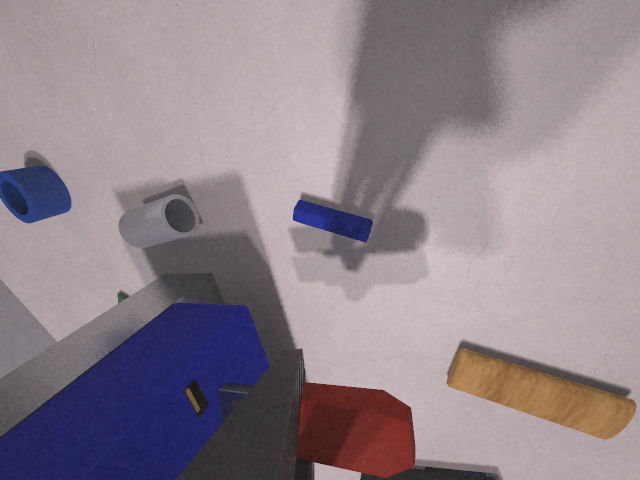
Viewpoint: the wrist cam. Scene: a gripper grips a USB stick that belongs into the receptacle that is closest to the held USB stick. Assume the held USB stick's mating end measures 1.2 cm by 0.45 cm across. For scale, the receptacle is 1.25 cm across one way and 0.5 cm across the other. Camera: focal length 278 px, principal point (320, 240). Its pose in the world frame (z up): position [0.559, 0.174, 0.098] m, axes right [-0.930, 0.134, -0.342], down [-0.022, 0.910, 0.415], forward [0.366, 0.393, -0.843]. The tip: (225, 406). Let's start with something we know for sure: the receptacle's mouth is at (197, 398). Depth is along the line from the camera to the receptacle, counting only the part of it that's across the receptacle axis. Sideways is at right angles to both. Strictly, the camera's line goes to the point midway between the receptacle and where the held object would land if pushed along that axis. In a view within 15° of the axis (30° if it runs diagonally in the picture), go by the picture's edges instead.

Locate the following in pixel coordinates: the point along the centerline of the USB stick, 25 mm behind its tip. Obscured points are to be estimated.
(302, 418)
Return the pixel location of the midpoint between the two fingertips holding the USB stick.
(299, 404)
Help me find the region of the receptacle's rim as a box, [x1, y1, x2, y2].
[183, 377, 209, 419]
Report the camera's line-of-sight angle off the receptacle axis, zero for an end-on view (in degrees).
47
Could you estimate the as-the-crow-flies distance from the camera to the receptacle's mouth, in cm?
10.9 cm
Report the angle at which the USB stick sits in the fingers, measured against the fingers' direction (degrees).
69
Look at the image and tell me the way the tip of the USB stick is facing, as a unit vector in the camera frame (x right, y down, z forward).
[-0.92, 0.11, 0.38]
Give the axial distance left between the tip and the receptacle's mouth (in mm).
14.5
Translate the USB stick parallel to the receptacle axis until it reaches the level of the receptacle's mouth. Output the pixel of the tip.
(188, 398)
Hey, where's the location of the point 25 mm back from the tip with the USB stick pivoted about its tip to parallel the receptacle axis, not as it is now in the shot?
(302, 424)
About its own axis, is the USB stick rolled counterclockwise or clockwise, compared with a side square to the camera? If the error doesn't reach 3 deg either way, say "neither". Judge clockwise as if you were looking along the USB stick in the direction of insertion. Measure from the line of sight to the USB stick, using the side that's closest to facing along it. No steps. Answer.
Counterclockwise
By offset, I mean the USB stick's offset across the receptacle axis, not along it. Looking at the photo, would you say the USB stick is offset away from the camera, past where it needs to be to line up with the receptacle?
No
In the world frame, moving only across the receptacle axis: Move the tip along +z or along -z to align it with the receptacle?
-z
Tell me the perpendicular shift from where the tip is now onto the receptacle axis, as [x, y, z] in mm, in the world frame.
[-0.3, 2.9, -2.2]
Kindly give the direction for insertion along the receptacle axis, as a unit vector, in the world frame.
[1.00, 0.09, 0.00]
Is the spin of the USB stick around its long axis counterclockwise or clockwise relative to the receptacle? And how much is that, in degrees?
24 deg clockwise
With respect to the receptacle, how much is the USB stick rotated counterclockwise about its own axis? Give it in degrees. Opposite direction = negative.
-24
